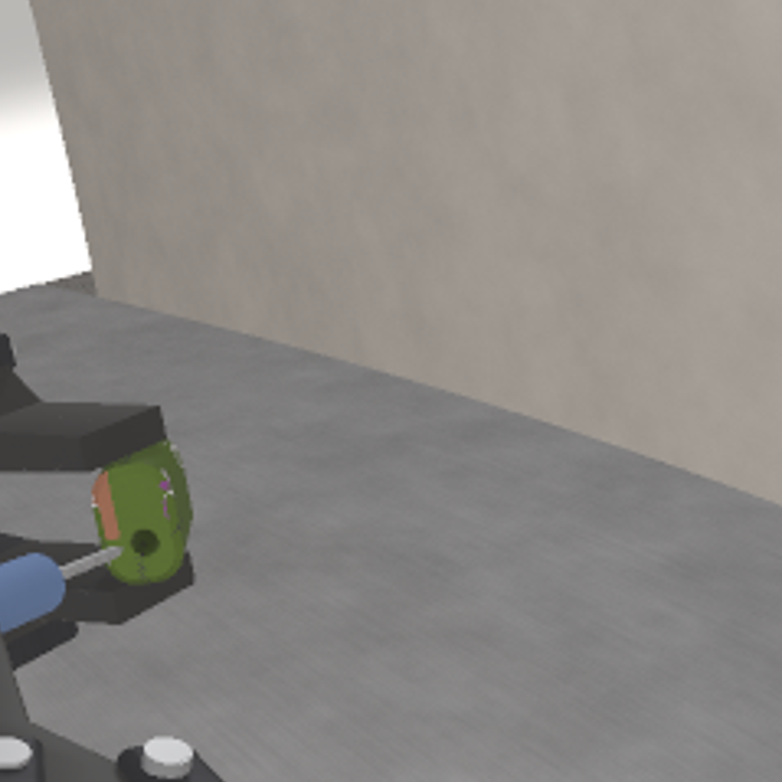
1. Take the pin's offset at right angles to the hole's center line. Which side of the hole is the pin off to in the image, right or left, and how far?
Left, 3.3 mm

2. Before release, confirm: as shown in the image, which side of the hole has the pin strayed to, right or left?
Left

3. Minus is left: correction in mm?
3.3 mm

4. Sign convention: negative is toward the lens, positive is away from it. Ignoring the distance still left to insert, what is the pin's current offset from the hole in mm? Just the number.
-1.5

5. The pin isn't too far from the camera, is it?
No, it isn't.

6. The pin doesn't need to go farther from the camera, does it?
Yes, it does.

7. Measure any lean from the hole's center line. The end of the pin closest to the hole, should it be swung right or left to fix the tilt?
It should be swung left.

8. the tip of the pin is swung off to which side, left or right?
right
